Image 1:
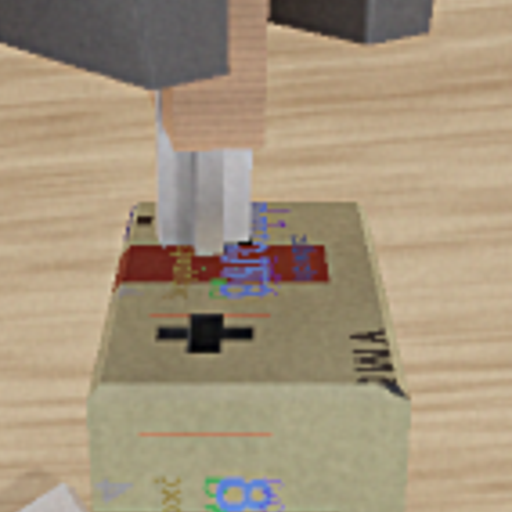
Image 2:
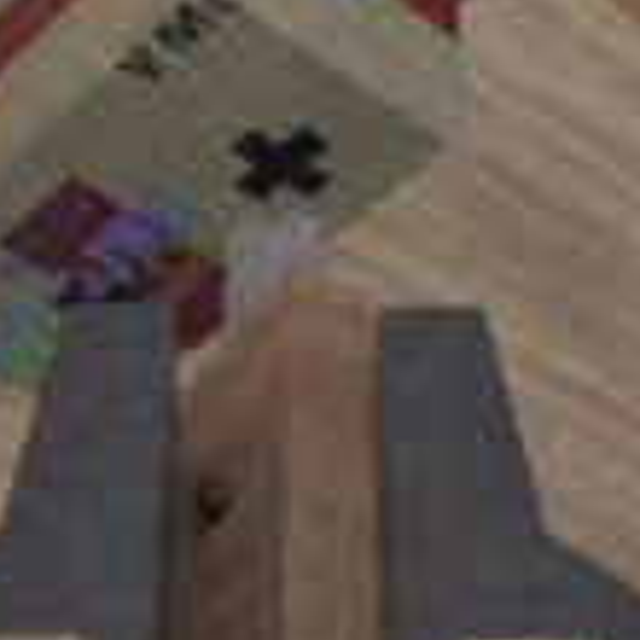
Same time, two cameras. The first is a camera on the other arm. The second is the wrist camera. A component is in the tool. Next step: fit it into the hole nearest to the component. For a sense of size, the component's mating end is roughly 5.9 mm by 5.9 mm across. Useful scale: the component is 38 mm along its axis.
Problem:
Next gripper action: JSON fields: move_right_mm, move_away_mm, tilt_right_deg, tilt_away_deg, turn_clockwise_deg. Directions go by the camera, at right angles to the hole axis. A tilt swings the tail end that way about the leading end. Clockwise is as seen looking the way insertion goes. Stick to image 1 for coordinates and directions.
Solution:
{"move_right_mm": 0.0, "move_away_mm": 0.0, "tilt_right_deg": -1, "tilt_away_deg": 0, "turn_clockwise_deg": 10}
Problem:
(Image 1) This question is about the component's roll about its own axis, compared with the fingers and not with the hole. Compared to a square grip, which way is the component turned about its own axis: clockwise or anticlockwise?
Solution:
Clockwise
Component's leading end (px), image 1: (203, 239)
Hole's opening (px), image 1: (205, 332)
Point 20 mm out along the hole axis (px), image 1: (199, 30)
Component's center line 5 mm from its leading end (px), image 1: (203, 165)
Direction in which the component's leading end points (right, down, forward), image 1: [-0.02, 0.88, 0.48]
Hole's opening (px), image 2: (281, 164)
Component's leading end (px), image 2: (280, 244)
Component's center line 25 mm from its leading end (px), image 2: (267, 607)
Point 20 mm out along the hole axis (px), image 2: (277, 424)
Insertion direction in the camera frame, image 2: [0.01, -0.67, 0.74]
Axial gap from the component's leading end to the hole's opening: 7 mm
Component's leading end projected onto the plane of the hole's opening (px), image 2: (281, 164)
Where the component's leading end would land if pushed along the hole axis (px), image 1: (204, 332)
